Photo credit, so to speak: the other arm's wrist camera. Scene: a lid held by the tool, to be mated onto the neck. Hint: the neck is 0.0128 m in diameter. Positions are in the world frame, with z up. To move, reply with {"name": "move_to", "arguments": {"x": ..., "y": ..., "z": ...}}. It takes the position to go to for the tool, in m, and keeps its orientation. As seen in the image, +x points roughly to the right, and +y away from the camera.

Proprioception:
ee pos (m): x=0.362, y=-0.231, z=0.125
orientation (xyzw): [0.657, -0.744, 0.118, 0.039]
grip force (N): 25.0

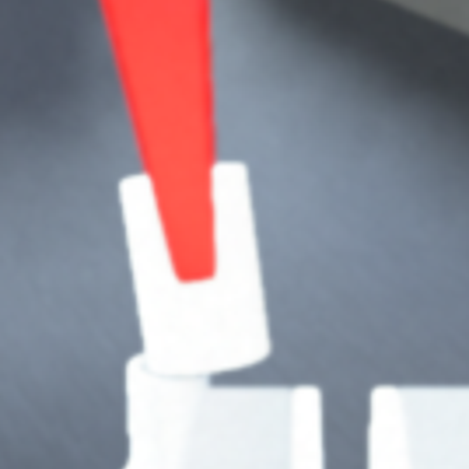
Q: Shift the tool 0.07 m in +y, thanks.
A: {"name": "move_to", "arguments": {"x": 0.362, "y": -0.161, "z": 0.125}}
